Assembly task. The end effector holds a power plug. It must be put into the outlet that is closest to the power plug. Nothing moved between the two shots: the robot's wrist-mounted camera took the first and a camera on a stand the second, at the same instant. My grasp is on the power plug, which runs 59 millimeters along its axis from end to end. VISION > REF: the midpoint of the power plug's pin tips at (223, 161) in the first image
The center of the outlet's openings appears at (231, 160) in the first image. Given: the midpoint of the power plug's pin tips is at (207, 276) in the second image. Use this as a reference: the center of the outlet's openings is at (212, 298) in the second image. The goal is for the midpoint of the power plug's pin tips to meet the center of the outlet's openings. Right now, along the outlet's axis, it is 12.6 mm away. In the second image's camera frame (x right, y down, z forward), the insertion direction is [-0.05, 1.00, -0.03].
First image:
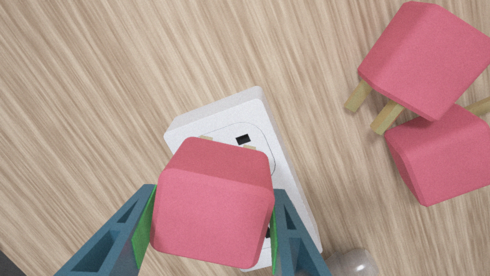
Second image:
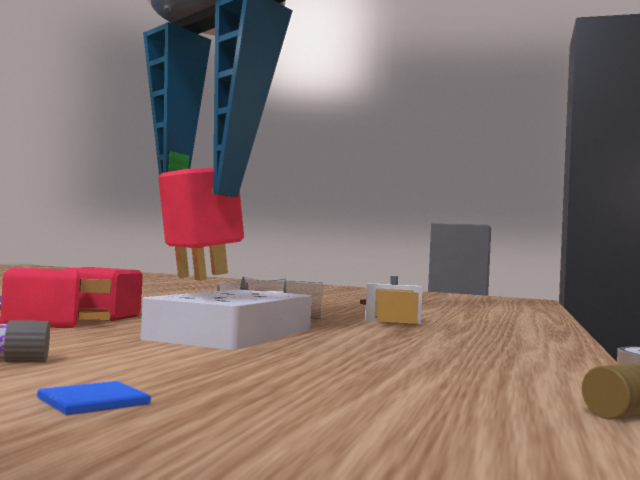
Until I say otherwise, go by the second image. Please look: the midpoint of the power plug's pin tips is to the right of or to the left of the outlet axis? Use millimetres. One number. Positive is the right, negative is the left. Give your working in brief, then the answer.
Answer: Tip at (207, 276), outlet at (212, 298)
Gap along the axis ≈ 12.6 mm
Pushed straight in, it lands at (206, 299)
Its miss has a component of 6.2 px to the left
Scale that way ≈ 1.82 px/mm
Offset = 6.2 / 1.82 = 3.4 mm
Answer: -3.4
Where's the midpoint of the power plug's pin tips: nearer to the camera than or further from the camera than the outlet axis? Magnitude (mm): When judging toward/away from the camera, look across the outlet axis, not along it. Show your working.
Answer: The second image: tip at (207, 276), outlet at (212, 298)
The first image: tip at (223, 161), outlet at (231, 160)
Let g be the gap along the axis, d the offset away from the second image's camera, and s the offset to the right in the second image
s ≈ -3.4 mm
In the second image it looks 12.1 mm out along the axis: 1.0 g + 0.08 d = 12.1
In the first image it looks -3.7 mm across the axis (right is positive): 0.87 d - 0.49 s = -3.7
Solving: g = 12.6 mm, d = -6.2 mm
Answer: 6.2 mm nearer
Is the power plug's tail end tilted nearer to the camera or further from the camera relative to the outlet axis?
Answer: nearer
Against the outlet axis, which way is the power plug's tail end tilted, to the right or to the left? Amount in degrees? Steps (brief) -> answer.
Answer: Tip at (207, 276)
50 mm back along its center line: (198, 185)
If it were straight, that would be at (212, 186)
The difference has a component of 14.1 px to the left
At about 1.85 px/mm, that's 14.1 / 1.85 = 7.6 mm
Its tail end leans asin(7.6 / 50) = 9° that way, so its tip points to the right
Answer: 9° left
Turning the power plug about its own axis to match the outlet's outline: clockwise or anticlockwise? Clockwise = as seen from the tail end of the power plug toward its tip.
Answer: anticlockwise
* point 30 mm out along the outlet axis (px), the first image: (226, 192)
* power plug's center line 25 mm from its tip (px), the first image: (219, 182)
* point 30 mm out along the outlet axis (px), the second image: (215, 245)
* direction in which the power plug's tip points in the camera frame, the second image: [0.09, 0.99, 0.08]
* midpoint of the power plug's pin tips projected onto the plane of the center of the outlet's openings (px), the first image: (226, 149)
